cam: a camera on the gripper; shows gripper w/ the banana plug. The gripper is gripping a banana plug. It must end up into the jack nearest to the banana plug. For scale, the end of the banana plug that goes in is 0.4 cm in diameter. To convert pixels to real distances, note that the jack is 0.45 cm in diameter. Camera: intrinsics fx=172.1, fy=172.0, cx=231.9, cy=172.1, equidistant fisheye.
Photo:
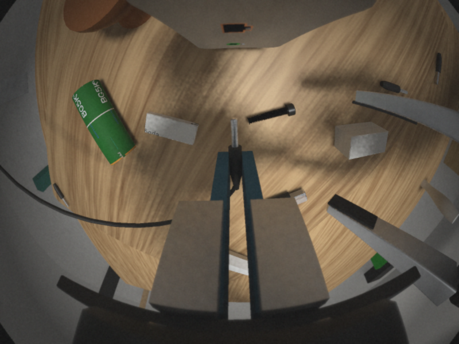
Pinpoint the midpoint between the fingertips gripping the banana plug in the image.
(235, 165)

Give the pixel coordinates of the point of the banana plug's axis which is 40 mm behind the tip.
(236, 176)

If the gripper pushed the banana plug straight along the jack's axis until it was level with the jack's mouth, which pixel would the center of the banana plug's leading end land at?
(230, 43)

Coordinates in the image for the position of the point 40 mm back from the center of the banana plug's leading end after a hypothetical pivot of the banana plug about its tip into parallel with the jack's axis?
(235, 177)

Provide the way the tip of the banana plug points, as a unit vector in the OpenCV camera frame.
[-0.04, -0.82, -0.57]

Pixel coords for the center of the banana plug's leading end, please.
(233, 118)

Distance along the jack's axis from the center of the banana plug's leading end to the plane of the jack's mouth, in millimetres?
41.9 mm

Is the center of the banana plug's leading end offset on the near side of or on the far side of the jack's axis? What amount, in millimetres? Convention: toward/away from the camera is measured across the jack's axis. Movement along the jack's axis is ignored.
Can't tell exactly from this view: probably between 11.0 mm to the near side and 3.0 mm to the far side. I'd look again from closer, or from another side.
